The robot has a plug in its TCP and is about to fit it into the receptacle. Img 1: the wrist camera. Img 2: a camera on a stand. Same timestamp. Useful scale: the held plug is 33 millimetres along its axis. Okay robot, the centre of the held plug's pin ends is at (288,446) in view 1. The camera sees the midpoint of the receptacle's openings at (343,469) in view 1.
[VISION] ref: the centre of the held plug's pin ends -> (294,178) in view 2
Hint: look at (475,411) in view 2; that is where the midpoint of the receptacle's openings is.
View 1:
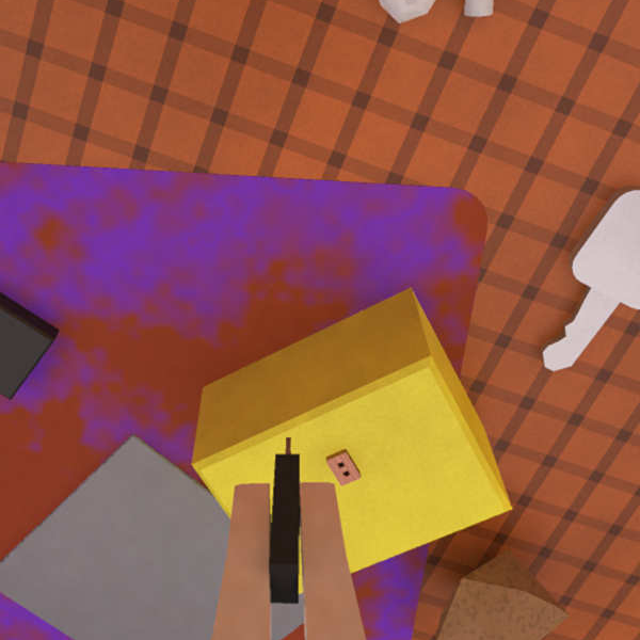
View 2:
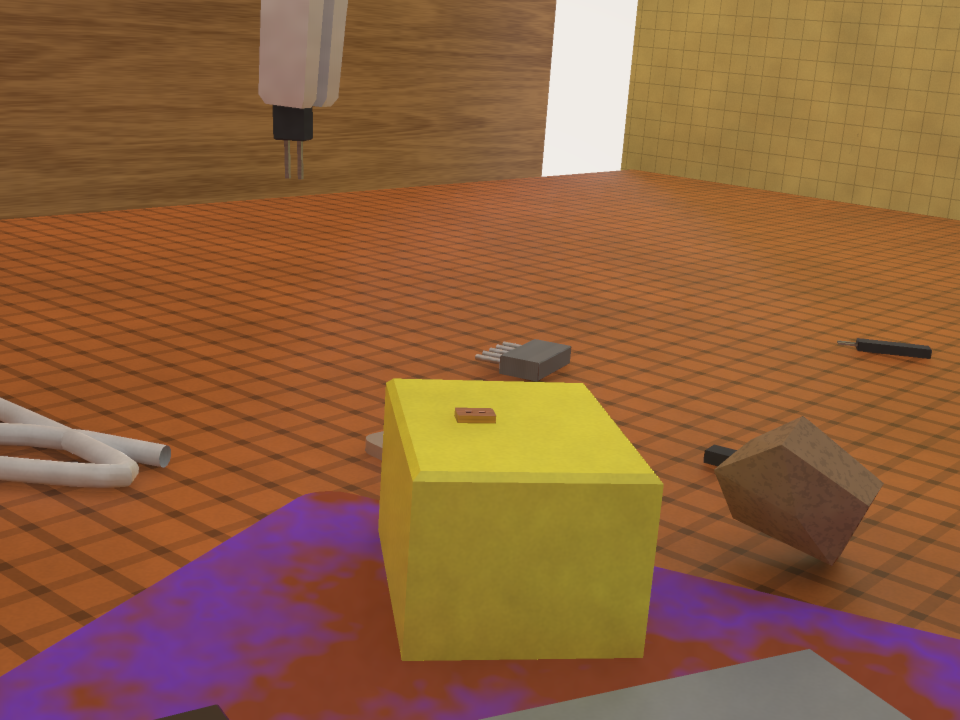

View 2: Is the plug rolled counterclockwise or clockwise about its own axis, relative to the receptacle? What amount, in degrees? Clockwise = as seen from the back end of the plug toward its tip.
27° clockwise
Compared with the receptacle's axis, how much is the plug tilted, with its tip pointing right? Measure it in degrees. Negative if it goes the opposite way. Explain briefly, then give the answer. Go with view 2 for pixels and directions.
Tip at (294,178)
10 mm back along its center line: (292,122)
If it were straight, that would be at (296,122)
The difference has a component of 3.1 px left
At about 5.69 px/mm, that's 3.1 / 5.69 = 0.5 mm
Its back end leans asin(0.5 / 10) = 3° that way, so its tip points right
Answer: 3
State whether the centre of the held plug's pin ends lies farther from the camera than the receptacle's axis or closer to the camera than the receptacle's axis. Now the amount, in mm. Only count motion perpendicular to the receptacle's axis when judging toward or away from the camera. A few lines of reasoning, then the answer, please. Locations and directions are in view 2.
View 2: tip at (294,178), receptacle at (475,411)
View 1: tip at (288,446), receptacle at (343,469)
Let g be the gap along the axis, d the offset away from view 2's camera, and s the offset to the right in view 2
s ≈ -35.5 mm
In view 2 it looks 39.3 mm out along the axis: 0.95 g + 0.31 d + 0.02 s = 39.3
In view 1 it looks -8.1 mm across the axis (right is positive): 0.96 d + 0.29 s = -8.1
Solving: g = 41.4 mm, d = 2.3 mm
Answer: 2.3 mm farther
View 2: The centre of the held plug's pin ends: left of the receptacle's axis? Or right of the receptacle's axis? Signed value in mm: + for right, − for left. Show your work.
Tip at (294,178), receptacle at (475,411)
Gap along the axis ≈ 41.5 mm
Pushed straight in, it lands at (287,398)
Its miss has a component of 188.3 px left
Scale that way ≈ 5.31 px/mm
Offset = 188.3 / 5.31 = 35.5 mm
Answer: -35.5
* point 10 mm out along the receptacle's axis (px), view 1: (346,498)
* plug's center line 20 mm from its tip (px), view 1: (285,522)
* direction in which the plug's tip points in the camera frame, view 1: [0.06, -0.45, 0.89]
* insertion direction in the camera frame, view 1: [0.03, -0.49, 0.87]
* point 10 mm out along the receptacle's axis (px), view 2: (479,361)
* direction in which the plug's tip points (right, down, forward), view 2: [-0.02, 0.96, 0.27]
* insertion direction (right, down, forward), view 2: [-0.07, 0.96, 0.27]
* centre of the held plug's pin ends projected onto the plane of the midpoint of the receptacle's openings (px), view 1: (287,326)
